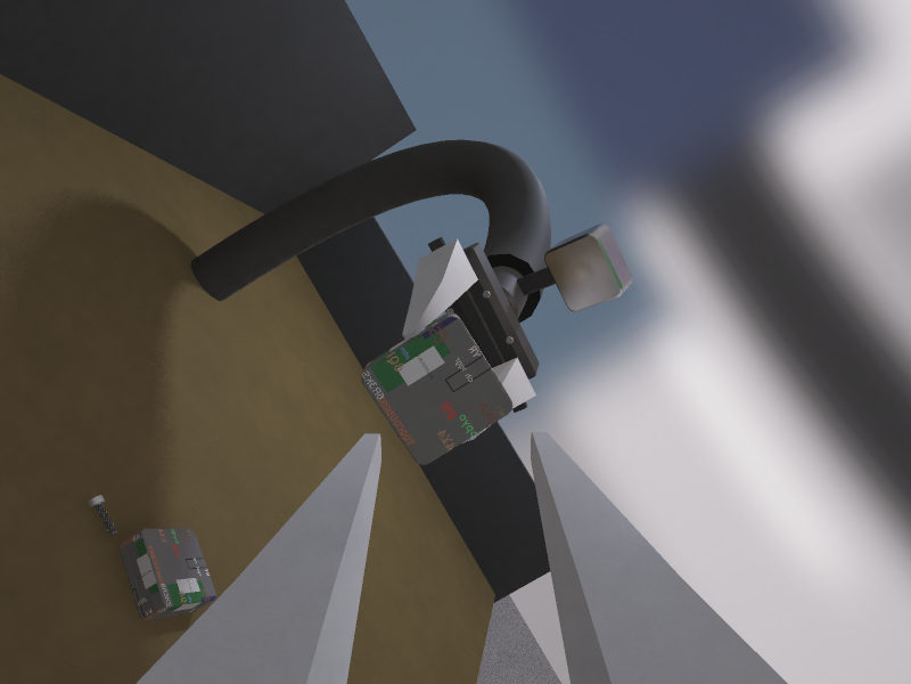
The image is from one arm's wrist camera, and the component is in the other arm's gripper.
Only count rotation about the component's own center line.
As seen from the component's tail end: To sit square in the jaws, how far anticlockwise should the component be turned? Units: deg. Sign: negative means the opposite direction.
5
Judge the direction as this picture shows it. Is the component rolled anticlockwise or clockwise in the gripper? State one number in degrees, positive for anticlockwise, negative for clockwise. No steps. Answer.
5
